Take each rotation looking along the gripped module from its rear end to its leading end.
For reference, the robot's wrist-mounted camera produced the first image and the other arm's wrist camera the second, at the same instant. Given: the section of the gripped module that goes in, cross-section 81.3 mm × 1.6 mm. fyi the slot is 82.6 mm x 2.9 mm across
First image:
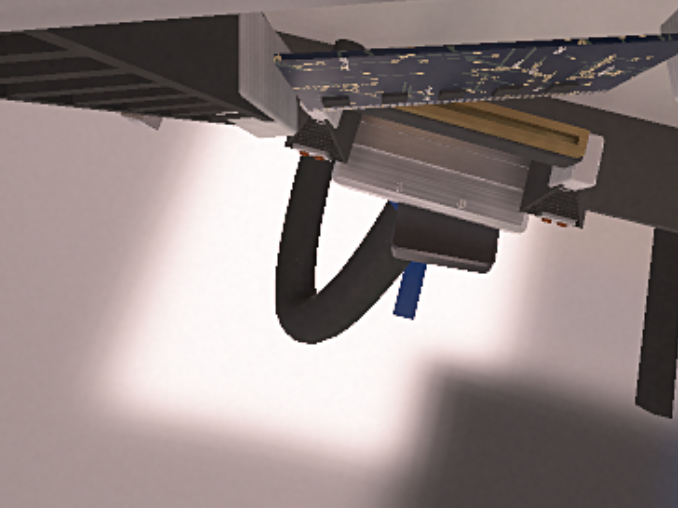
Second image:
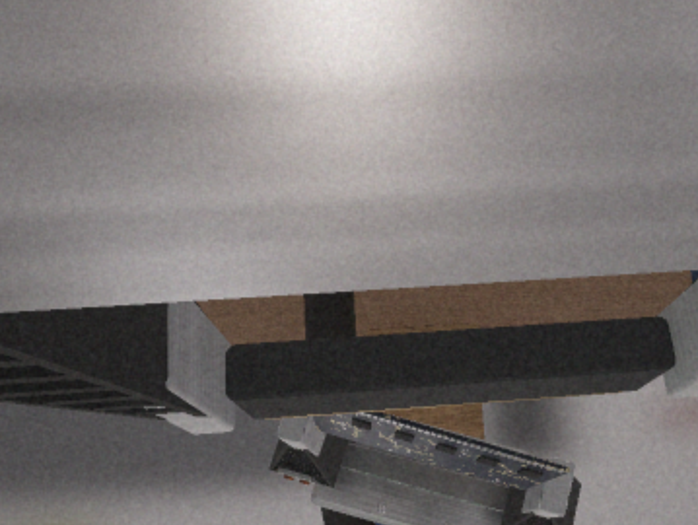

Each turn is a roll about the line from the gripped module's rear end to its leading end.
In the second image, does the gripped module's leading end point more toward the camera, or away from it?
toward
